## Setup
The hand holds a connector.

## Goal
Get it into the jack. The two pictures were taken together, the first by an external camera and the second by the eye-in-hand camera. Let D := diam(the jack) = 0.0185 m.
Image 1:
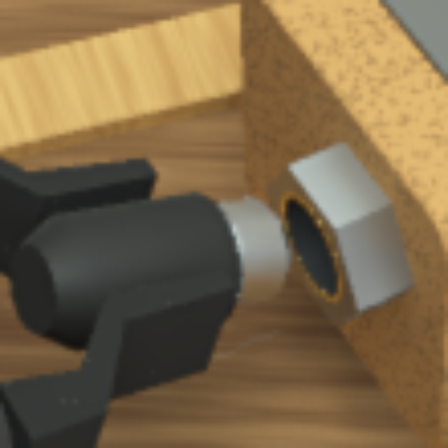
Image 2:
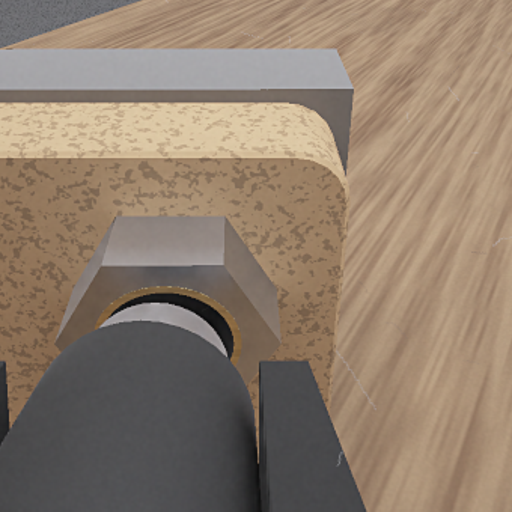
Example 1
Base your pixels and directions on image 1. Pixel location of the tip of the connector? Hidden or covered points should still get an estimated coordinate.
(269,247)
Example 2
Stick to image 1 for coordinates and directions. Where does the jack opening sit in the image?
(311,247)
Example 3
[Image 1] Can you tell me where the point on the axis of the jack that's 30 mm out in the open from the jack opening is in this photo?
(160,315)
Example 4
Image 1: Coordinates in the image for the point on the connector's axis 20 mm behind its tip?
(173,264)
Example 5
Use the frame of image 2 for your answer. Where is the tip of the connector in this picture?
(158,363)
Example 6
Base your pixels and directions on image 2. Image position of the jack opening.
(167,343)
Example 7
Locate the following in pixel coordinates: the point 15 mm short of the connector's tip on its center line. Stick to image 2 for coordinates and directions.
(141,435)
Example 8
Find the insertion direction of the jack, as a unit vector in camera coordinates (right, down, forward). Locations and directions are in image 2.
[0.00, -0.45, 0.89]
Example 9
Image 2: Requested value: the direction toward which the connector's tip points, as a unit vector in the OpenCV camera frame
[-0.01, -0.10, 0.99]
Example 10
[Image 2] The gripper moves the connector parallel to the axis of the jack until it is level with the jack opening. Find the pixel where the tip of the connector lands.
(165,315)
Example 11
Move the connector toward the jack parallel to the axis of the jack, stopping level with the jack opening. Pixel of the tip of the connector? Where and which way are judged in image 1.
(311,228)
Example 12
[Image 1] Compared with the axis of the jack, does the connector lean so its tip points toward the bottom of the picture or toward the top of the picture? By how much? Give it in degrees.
11° down
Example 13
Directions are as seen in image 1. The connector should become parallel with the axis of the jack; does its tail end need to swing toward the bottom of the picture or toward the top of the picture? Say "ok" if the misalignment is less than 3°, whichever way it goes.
Down
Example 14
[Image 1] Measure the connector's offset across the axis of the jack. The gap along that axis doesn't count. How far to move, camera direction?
4 mm away from the camera.
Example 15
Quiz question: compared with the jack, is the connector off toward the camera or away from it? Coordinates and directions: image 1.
Toward it
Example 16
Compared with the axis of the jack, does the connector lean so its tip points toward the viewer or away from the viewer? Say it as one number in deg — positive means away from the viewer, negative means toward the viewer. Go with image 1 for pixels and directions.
18
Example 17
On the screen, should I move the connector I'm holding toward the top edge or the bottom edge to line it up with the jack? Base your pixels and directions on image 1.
bottom
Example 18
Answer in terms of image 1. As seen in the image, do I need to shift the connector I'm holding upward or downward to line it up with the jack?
downward
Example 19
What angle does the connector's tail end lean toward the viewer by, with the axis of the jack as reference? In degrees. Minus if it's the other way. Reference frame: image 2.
21
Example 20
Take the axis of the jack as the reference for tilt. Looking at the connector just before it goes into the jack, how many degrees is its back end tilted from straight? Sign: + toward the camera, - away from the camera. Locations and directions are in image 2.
+21°
